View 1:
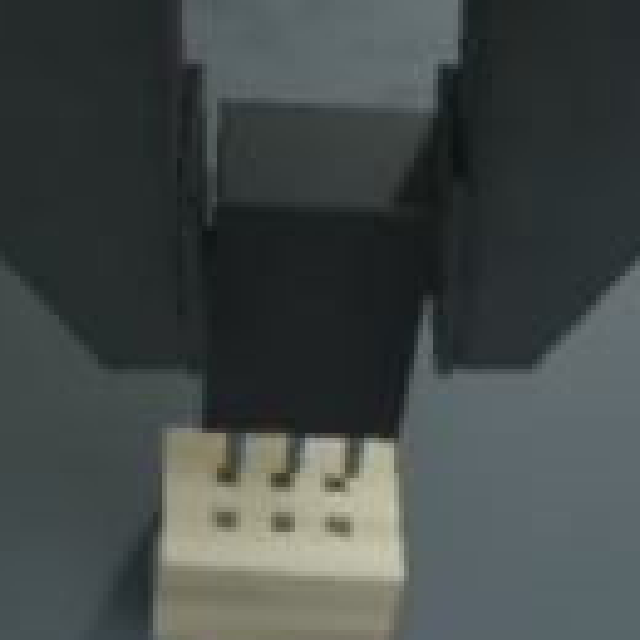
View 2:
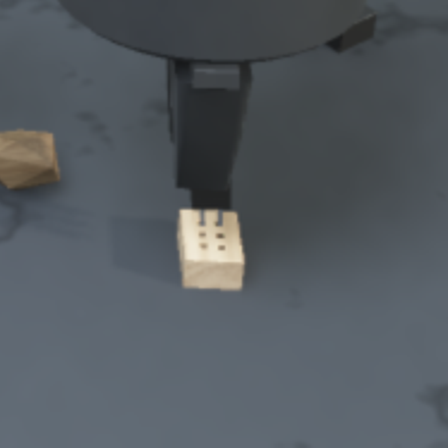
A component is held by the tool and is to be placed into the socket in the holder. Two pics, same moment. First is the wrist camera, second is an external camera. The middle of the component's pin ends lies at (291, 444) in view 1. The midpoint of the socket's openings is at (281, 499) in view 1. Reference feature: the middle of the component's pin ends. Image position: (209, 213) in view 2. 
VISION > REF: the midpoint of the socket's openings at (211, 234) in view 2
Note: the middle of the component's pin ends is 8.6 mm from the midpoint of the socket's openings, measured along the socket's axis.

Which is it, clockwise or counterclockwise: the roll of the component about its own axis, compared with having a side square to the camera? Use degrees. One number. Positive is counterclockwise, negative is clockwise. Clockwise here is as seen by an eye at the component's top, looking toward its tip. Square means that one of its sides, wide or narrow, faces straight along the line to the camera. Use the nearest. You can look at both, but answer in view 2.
4
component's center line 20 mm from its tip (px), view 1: (311, 291)
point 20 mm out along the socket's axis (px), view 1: (309, 346)
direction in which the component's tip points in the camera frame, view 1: [-0.08, 0.67, 0.74]
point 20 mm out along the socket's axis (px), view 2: (215, 185)
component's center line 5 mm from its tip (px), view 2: (209, 200)
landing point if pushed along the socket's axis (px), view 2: (208, 234)
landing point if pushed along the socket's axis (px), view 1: (280, 507)
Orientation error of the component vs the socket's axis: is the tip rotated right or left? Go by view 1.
right
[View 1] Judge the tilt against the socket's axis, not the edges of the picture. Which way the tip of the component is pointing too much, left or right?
It points too much to the right.
